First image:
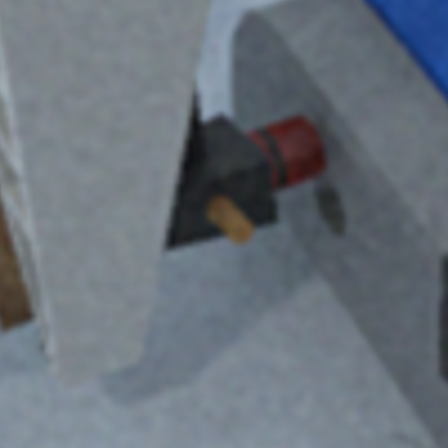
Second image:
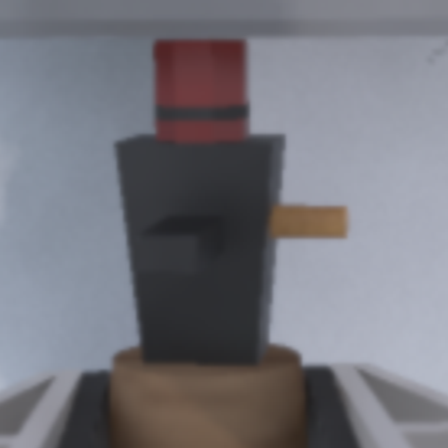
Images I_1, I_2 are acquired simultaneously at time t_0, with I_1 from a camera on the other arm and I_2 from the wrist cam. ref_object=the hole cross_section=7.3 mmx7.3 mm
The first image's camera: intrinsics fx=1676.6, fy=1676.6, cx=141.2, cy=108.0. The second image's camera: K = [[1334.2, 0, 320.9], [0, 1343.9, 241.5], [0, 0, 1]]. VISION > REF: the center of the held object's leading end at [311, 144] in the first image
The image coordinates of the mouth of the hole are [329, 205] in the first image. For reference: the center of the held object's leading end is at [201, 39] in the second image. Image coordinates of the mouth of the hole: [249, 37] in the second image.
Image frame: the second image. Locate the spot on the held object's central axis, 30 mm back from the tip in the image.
[208, 416]

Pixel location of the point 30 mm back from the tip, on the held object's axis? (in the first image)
[63, 233]

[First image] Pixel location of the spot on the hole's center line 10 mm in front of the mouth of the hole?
[250, 234]

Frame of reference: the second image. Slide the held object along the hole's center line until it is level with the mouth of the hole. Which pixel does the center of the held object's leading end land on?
[201, 37]

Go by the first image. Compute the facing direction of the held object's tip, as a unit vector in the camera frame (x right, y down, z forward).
[0.91, -0.31, 0.27]

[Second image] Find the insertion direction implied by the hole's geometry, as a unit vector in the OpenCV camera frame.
[-0.01, -0.99, -0.15]

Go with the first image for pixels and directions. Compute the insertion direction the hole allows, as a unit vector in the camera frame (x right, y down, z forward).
[0.91, -0.31, 0.27]

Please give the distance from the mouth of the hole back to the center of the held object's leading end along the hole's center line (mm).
0 mm

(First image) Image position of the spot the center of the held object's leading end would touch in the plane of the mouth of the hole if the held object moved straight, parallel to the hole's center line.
[312, 144]

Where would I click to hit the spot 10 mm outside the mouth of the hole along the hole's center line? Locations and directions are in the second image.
[250, 159]

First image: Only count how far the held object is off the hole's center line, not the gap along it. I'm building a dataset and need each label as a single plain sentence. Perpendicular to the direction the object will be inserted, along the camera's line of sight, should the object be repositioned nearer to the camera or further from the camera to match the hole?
It should be repositioned further from the camera.
